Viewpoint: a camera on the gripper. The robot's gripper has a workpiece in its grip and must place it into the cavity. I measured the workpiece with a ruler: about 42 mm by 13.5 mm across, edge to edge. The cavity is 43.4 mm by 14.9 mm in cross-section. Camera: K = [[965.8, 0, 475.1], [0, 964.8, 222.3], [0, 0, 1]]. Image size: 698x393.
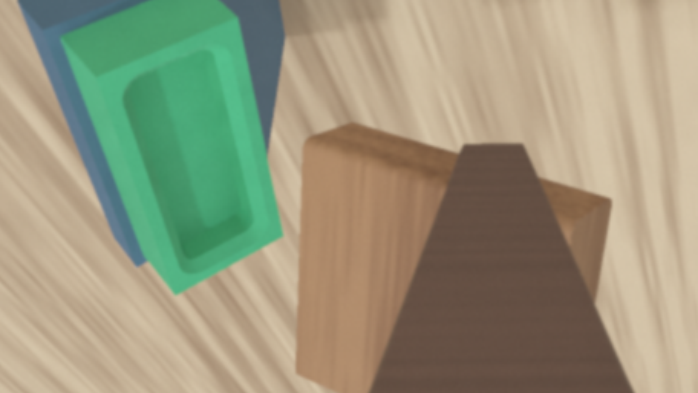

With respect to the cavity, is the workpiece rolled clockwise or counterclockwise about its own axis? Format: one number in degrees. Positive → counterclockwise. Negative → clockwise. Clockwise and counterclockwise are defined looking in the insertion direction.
-22
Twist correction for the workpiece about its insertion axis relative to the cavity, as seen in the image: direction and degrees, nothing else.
counterclockwise 22°
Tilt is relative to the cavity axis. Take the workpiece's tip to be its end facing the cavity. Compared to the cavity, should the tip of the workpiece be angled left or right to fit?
Right.
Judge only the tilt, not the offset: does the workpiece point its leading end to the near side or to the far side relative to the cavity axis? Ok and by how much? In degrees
far side, 1°
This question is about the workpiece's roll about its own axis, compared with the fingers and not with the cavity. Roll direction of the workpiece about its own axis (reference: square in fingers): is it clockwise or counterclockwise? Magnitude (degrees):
clockwise, 14°
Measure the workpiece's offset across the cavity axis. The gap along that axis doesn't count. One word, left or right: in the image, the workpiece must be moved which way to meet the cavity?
left
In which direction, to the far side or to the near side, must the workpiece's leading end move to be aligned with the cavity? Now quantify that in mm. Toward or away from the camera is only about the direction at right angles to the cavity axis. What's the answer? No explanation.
near side, 4.7 mm
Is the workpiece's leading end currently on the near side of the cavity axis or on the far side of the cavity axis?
far side
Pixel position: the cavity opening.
(203, 168)
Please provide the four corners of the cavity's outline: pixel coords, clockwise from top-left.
(131, 88), (217, 50), (261, 231), (191, 269)
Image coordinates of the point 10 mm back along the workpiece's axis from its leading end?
(375, 270)
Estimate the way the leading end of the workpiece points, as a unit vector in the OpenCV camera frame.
[-0.85, -0.28, 0.44]
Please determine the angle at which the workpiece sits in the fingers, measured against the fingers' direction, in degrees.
59°
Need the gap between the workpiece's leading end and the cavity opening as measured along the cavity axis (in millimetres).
27.1 mm
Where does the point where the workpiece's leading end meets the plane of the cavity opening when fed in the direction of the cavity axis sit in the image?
(240, 161)
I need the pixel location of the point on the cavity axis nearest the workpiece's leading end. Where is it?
(287, 261)
